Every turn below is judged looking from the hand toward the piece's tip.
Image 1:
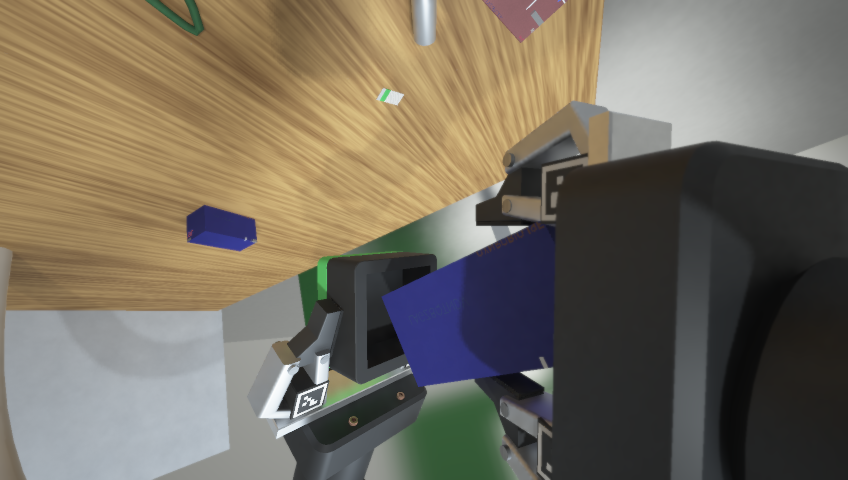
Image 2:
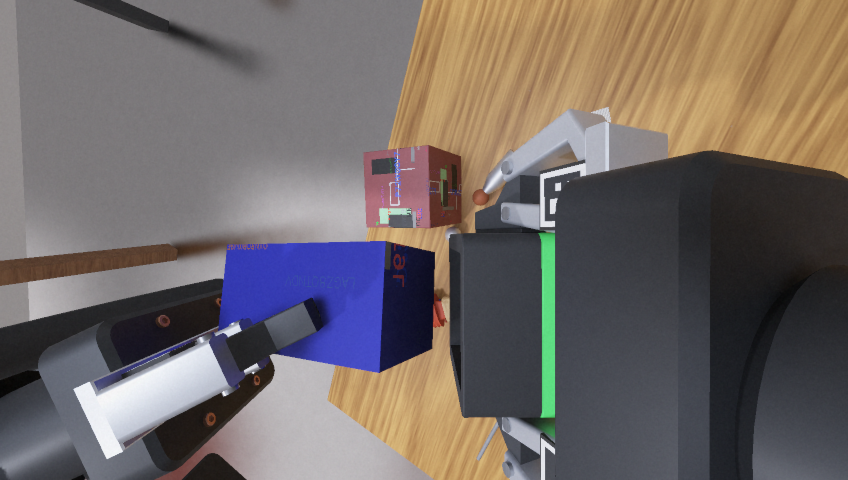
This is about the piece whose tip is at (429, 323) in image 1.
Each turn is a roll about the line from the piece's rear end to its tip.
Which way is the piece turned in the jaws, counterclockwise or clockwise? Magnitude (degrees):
8 degrees counterclockwise
